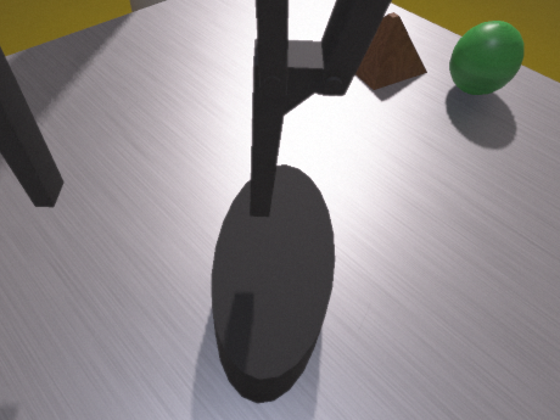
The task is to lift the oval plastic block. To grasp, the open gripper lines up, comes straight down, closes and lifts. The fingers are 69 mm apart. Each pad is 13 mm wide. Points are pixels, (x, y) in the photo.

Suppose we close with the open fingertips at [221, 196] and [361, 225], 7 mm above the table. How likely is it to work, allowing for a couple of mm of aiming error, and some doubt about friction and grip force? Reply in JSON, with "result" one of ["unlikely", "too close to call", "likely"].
{"result": "too close to call"}
